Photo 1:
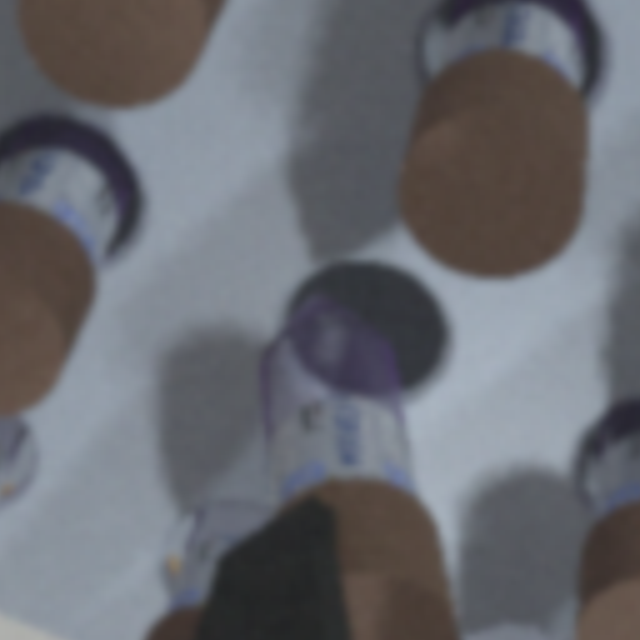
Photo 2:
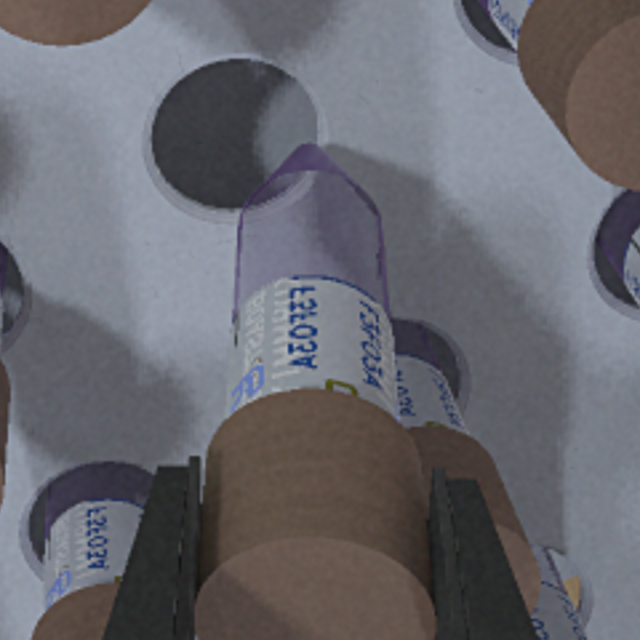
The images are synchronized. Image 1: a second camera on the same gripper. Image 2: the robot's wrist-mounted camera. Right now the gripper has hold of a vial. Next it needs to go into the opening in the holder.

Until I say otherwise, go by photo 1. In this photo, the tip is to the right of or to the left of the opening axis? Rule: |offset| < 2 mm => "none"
left
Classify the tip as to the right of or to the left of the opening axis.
left
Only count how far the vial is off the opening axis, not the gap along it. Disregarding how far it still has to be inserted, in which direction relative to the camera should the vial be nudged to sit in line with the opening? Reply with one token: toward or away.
away
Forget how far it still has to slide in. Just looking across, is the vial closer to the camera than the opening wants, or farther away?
closer
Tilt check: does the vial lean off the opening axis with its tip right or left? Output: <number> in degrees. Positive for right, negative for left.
-12
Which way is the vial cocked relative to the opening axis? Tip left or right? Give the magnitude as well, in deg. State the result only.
left, 12 deg
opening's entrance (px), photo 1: (364, 335)
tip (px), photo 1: (319, 309)
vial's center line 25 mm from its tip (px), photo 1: (337, 447)
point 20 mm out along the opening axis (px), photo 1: (340, 437)
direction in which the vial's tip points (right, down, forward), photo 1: [-0.07, -0.57, 0.82]
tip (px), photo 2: (309, 157)
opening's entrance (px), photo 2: (236, 140)
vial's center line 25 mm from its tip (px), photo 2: (311, 326)
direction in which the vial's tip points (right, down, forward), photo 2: [0.07, -0.46, 0.89]
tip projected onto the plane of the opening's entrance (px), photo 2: (302, 138)
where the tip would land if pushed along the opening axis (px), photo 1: (325, 288)
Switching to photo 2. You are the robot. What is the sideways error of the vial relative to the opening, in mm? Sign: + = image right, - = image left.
+6.5 mm
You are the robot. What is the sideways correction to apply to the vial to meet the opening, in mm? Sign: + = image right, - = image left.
-6.5 mm
